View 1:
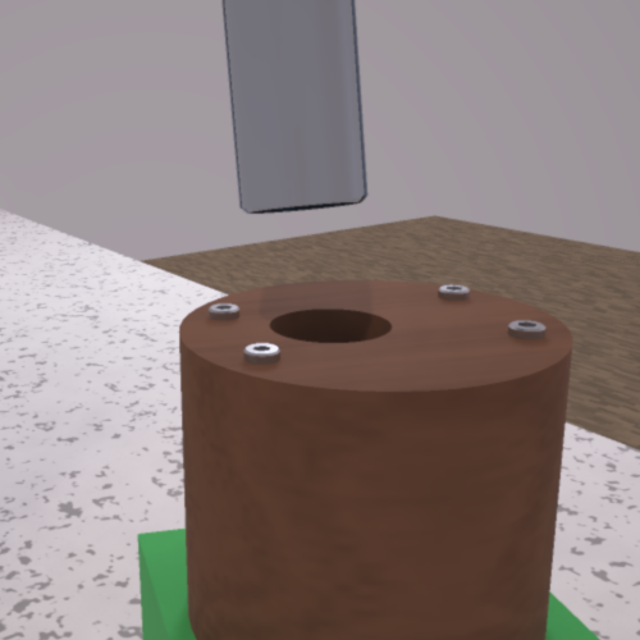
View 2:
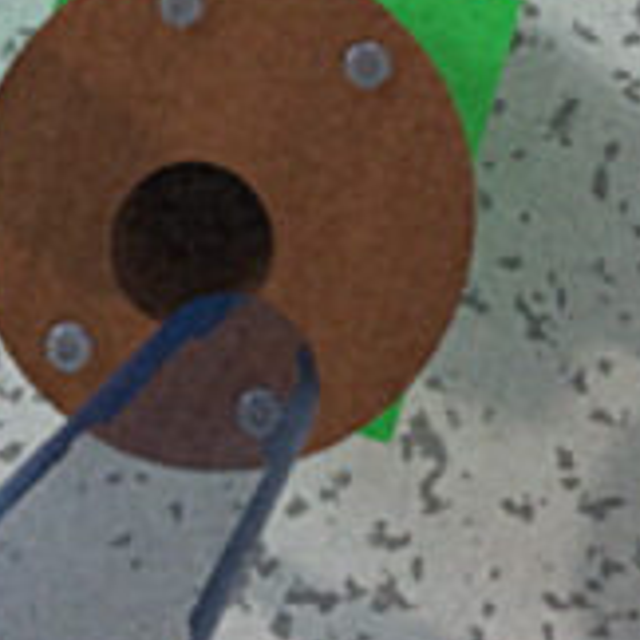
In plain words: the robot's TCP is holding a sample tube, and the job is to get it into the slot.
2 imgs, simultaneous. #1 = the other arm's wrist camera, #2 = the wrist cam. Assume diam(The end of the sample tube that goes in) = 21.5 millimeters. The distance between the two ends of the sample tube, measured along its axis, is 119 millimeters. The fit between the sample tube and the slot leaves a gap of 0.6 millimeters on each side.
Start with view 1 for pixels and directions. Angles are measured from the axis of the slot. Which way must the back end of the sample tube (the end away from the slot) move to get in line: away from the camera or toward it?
Toward it
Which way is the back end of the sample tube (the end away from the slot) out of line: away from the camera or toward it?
Away from the camera
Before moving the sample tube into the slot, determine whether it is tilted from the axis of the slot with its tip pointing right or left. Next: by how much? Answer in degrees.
Right, 5 deg
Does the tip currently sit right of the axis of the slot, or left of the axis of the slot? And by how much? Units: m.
Left, 0.005 m
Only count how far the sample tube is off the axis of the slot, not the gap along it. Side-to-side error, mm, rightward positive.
-5 mm
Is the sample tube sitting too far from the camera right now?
No
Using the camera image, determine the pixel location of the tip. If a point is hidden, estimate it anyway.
(303, 207)
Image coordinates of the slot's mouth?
(330, 324)
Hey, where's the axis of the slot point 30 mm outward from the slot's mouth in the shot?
(332, 164)
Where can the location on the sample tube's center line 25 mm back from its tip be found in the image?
(291, 56)
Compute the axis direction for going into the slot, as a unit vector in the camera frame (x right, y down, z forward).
[0.04, 0.96, 0.28]
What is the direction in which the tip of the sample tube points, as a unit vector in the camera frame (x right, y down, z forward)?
[0.10, 0.98, 0.15]
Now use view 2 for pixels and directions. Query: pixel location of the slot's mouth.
(192, 245)
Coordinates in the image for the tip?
(232, 383)
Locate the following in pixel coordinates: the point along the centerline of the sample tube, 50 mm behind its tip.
(117, 545)
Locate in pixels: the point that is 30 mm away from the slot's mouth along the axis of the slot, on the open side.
(170, 295)
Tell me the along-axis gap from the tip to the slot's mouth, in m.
0.024 m
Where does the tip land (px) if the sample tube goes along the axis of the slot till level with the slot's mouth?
(242, 331)
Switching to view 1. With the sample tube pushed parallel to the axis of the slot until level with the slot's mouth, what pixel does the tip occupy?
(302, 344)
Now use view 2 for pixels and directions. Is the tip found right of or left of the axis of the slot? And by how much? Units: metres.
Right, 0.007 m
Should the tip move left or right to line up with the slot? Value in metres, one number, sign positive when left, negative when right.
0.007
